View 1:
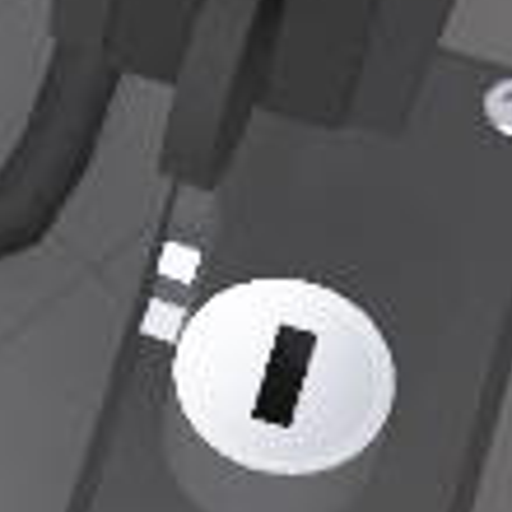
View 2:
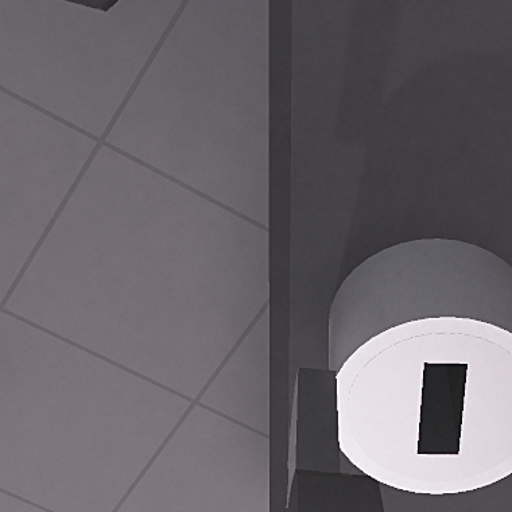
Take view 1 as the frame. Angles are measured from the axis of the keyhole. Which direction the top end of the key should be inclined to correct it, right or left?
It should be inclined to the left.
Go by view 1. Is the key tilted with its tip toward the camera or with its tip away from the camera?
It's tilted 13° with its tip toward the camera.
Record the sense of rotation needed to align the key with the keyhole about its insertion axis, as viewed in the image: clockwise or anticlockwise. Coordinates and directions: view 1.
anticlockwise
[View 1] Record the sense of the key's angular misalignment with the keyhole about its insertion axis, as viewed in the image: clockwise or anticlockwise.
clockwise
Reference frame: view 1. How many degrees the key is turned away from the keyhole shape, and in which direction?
5° clockwise
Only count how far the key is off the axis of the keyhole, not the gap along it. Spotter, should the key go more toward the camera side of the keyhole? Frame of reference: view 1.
Yes
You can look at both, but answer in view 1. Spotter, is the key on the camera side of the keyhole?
No
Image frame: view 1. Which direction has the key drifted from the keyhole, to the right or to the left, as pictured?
It has drifted to the left.
